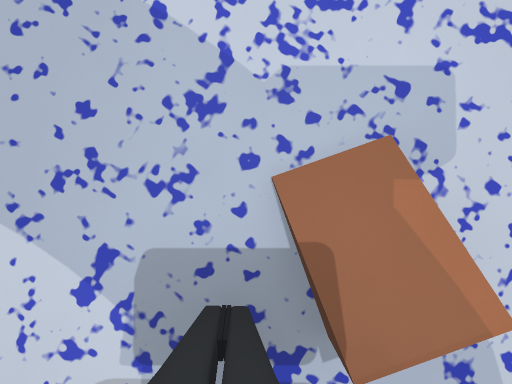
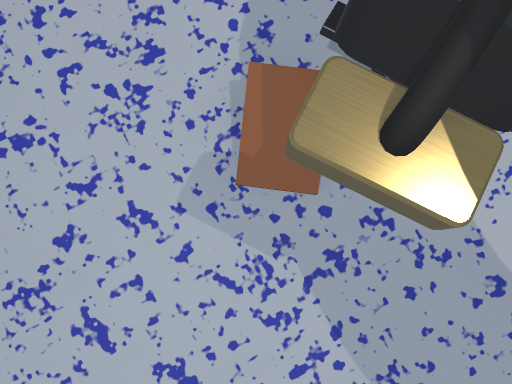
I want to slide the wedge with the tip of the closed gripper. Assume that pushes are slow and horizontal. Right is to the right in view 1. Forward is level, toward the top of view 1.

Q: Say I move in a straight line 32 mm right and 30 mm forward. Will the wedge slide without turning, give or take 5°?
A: No
